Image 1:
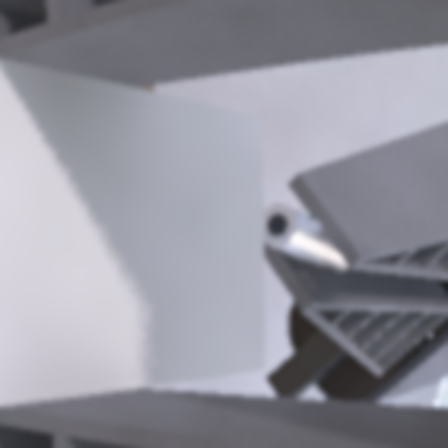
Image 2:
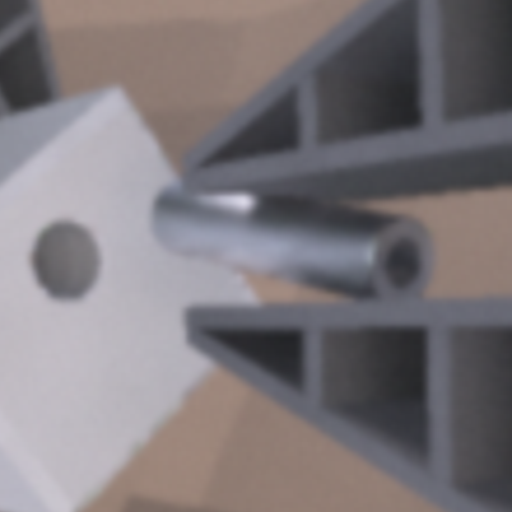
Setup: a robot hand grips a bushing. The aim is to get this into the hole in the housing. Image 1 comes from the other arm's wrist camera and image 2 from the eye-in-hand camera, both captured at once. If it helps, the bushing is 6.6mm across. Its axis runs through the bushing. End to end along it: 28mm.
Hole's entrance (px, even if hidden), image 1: (211, 246)
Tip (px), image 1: (277, 225)
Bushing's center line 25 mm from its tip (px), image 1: (332, 251)
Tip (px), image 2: (182, 216)
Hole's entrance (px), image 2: (69, 260)
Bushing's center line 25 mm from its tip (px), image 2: (379, 257)
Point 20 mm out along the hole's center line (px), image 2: (192, 249)
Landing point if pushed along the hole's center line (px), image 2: (86, 228)
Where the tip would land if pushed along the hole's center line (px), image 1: (218, 220)

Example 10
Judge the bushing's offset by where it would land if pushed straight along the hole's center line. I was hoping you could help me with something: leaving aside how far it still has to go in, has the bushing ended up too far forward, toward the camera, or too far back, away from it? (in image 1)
forward

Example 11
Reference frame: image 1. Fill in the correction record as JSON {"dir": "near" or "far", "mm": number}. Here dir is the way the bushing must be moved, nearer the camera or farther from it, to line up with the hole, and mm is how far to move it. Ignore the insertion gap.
{"dir": "far", "mm": 1}

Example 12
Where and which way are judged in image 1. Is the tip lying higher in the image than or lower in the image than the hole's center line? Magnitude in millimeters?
Higher, 4 mm

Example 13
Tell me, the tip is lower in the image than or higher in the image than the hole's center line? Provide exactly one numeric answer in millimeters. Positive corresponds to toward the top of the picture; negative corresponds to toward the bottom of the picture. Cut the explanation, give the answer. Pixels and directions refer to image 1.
+4

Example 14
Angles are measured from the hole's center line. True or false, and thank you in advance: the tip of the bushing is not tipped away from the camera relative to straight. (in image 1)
True
